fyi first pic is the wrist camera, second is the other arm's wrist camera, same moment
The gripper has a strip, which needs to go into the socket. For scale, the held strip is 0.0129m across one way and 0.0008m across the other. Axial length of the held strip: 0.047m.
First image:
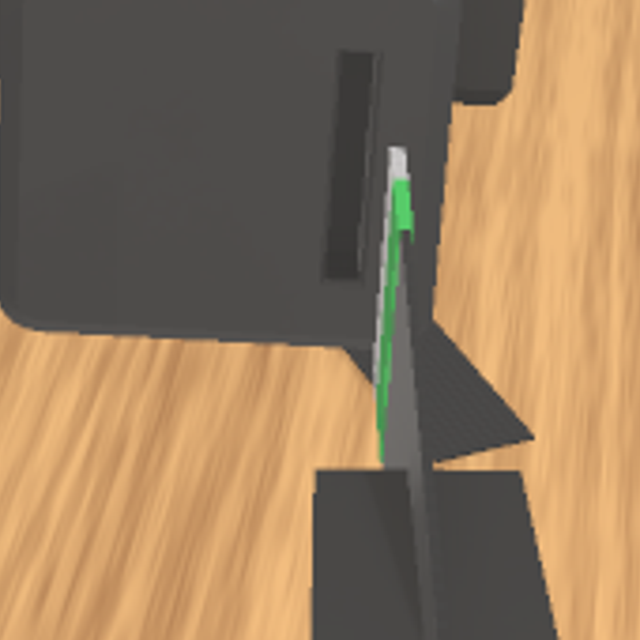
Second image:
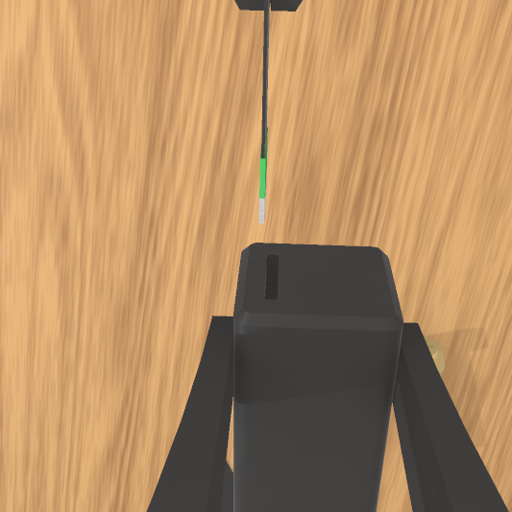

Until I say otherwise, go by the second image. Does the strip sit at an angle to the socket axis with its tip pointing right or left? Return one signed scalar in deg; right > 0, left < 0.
0
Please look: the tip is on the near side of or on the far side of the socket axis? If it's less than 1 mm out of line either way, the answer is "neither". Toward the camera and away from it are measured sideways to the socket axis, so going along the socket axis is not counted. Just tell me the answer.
neither
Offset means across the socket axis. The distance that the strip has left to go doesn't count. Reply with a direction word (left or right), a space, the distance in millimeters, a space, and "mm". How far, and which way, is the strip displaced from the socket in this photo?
left 1.7 mm
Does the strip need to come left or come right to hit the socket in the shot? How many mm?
Right, 1.7 mm
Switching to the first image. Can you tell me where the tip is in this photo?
(388, 260)
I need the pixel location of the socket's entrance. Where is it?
(350, 170)
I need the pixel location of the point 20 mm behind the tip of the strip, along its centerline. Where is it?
(404, 449)
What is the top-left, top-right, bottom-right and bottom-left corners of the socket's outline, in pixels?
(341, 53), (378, 55), (359, 283), (324, 281)
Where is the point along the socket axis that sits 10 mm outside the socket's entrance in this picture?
(355, 246)
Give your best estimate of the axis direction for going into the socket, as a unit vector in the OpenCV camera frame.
[-0.01, -0.41, 0.91]
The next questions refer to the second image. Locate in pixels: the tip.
(262, 204)
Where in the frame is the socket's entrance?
(271, 274)
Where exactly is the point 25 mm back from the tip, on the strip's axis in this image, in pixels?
(266, 36)
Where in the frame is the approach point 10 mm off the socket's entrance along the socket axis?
(273, 219)
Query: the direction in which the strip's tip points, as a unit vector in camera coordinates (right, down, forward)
[-0.03, 0.87, 0.50]
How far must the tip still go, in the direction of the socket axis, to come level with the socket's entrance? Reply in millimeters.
12.8 mm
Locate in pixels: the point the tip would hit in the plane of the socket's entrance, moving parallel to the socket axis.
(261, 276)
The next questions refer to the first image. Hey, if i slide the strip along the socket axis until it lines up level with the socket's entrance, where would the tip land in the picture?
(381, 162)
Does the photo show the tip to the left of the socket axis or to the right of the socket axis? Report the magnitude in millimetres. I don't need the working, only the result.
Right, 1.7 mm
